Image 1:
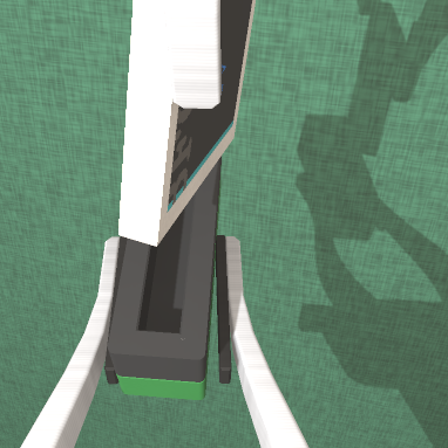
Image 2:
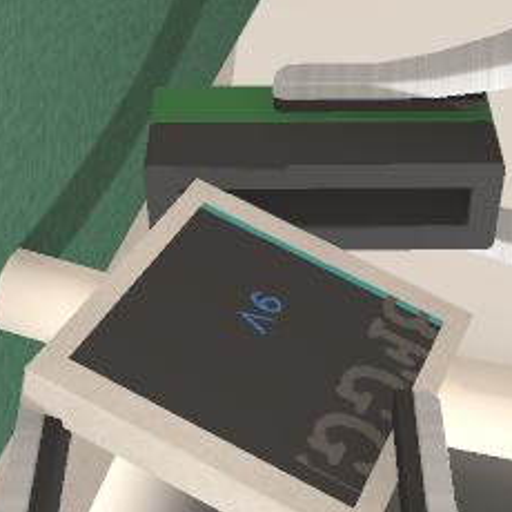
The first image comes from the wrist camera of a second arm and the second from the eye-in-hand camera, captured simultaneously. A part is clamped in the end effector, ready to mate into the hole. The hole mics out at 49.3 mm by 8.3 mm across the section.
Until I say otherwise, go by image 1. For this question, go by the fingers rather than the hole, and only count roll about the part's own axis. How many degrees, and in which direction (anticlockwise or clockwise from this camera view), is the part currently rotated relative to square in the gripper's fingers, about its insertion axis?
16°, clockwise
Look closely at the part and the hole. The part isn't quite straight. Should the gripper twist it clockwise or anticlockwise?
anticlockwise
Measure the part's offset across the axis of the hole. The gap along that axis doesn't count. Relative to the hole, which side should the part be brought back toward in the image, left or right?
Left
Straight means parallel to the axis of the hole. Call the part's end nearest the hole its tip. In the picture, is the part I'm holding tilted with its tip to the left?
Yes
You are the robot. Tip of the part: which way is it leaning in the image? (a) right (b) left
b
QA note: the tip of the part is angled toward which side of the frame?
Left
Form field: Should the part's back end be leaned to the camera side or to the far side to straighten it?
The back end should be leaned 22° to the camera side.
